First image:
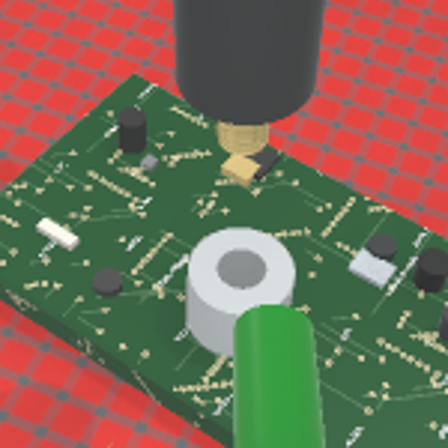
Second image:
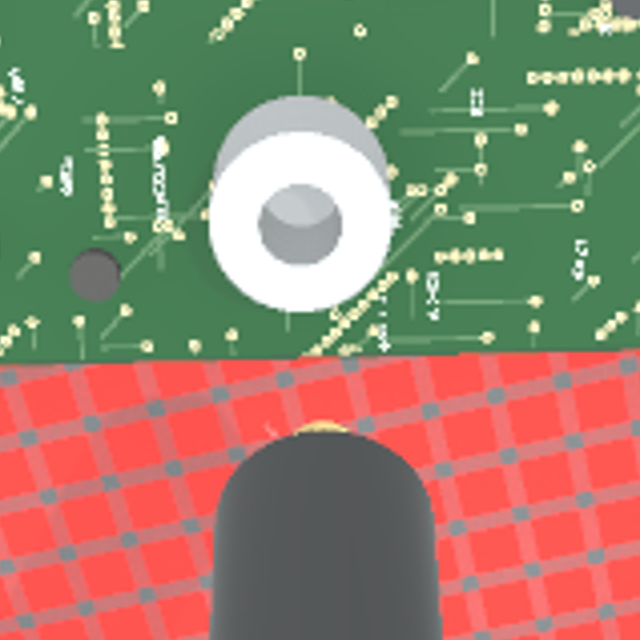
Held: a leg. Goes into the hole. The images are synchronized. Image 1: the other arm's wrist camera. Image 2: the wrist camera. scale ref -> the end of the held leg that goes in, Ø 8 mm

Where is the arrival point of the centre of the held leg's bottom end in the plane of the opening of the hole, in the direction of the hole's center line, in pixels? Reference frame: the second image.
[322, 296]
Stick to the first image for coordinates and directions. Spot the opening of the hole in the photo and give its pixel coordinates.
[241, 268]
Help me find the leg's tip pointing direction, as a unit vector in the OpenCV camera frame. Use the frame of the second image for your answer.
[0.00, -0.60, 0.80]
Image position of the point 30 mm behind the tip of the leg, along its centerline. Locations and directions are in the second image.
[325, 619]
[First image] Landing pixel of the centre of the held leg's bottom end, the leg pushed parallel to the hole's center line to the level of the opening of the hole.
[226, 303]
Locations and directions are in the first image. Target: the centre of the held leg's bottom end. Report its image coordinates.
[242, 137]
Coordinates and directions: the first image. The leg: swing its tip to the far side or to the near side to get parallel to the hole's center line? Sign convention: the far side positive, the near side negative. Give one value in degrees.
-3
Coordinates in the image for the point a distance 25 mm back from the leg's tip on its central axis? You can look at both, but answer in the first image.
[248, 15]
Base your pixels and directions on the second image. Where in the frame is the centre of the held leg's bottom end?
[323, 456]
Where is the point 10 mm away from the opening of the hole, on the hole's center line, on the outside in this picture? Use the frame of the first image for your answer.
[245, 236]
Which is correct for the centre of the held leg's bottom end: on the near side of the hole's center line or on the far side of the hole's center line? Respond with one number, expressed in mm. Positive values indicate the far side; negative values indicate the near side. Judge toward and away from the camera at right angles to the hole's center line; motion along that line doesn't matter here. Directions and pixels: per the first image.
-8.4
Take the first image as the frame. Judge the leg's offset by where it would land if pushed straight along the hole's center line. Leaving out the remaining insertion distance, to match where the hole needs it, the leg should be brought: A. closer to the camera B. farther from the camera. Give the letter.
B
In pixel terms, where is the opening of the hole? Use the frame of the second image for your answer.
[300, 225]
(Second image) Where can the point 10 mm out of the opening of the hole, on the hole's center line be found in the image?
[299, 254]
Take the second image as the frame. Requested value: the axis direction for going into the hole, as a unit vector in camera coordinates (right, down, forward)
[0.01, -0.55, 0.84]
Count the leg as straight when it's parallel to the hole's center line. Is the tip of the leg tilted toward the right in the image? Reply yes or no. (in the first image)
yes
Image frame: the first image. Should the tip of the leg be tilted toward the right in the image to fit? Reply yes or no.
no
